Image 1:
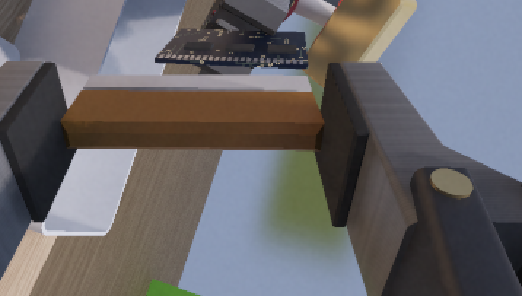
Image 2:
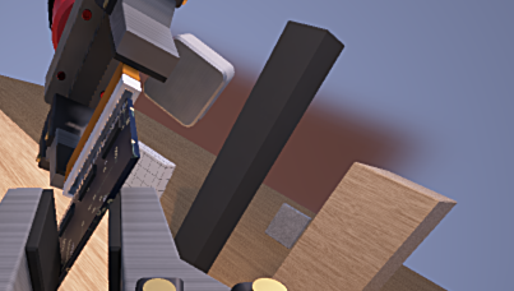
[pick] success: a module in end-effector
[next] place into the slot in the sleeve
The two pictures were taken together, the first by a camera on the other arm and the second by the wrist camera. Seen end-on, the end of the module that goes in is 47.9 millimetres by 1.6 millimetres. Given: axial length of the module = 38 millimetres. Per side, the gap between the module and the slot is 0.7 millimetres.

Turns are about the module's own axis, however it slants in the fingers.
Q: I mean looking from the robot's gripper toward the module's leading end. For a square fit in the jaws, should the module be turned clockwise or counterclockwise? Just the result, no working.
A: Counterclockwise
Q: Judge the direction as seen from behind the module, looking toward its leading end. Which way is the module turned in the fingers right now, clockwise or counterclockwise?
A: Clockwise
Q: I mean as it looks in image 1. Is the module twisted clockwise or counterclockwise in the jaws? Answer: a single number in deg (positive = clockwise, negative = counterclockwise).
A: -28.7
